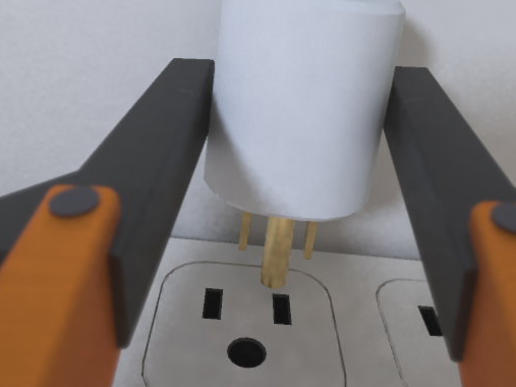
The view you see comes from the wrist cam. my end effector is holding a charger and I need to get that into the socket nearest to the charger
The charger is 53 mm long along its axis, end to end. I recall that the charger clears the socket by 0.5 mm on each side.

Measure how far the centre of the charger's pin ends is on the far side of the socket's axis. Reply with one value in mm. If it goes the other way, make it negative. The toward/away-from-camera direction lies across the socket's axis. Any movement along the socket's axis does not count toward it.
+10.5
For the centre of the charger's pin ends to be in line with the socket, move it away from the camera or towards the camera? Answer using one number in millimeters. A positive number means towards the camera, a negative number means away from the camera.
+10.5
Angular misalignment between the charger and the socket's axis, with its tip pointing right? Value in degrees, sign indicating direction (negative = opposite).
+0.7
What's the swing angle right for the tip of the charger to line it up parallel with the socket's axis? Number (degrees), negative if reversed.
-0.7
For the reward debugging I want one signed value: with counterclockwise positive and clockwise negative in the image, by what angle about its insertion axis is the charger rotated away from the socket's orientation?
-5.0°
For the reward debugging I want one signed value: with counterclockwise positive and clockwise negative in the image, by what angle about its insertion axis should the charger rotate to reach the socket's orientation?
5.0°
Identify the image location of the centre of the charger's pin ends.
[273, 262]
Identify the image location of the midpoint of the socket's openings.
[247, 326]
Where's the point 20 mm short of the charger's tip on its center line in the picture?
[288, 167]
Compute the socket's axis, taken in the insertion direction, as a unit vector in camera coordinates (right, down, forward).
[-0.16, 0.95, 0.27]
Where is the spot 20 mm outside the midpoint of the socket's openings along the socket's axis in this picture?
[263, 226]
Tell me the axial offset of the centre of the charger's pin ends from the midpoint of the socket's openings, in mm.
6.2
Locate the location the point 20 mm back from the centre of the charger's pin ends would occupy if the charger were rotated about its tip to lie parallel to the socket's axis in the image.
[290, 167]
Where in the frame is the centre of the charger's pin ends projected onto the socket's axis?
[252, 296]
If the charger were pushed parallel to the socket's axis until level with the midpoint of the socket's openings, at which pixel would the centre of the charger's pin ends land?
[269, 290]
